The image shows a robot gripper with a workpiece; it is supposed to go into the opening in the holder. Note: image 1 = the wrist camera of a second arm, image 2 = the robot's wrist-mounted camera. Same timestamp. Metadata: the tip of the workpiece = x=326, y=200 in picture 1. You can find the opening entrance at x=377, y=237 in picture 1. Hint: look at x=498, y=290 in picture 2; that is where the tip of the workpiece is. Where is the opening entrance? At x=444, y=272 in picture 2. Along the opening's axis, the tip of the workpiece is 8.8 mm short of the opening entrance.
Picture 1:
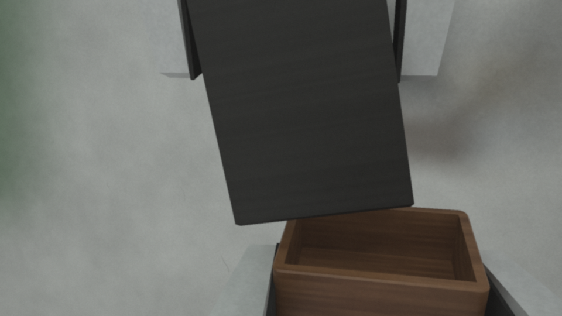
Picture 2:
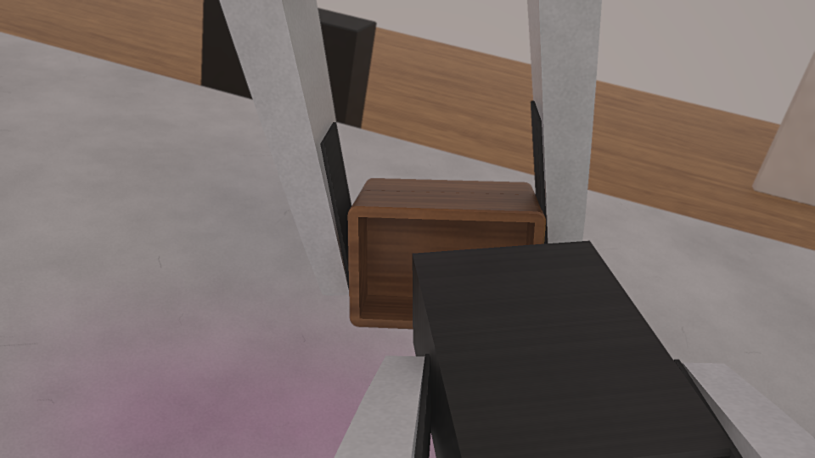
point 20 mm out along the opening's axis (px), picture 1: x=382, y=160
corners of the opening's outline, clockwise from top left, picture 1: x=301, y=203, x=458, y=214, x=476, y=282, x=283, y=263
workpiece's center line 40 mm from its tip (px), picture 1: x=295, y=22
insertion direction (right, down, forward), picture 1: [0.04, 0.90, 0.44]
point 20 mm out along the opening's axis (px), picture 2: x=441, y=307
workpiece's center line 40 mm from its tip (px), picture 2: x=555, y=429
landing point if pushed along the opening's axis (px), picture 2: x=496, y=275
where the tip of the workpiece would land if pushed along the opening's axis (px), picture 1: x=326, y=232
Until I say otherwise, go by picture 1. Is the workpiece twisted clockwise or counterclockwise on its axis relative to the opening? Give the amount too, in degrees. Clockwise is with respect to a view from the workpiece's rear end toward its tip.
counterclockwise, 1°
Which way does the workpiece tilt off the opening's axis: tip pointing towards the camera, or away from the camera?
towards
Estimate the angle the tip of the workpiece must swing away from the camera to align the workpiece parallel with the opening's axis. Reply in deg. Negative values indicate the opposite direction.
13
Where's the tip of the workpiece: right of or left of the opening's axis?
left
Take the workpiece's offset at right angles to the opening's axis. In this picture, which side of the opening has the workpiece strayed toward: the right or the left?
It has strayed toward the left.
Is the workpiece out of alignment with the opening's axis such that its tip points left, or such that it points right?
right
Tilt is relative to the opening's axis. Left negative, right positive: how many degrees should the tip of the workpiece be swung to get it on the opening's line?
-11°
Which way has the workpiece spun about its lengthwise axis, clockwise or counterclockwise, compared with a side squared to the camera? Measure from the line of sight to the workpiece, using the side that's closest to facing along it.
clockwise
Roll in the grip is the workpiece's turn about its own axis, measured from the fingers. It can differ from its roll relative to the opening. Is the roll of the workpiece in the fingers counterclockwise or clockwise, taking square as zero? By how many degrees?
clockwise, 1°
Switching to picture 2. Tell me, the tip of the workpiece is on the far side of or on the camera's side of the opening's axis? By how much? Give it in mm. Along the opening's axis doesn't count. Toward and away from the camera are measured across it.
far side, 1.3 mm
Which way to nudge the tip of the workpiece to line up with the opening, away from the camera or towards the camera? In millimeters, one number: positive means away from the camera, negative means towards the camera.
-1.3
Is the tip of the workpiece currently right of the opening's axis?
yes
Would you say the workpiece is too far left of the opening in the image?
No
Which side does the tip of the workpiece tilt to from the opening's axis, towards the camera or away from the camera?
towards
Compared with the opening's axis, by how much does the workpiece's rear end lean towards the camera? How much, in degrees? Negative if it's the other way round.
-13
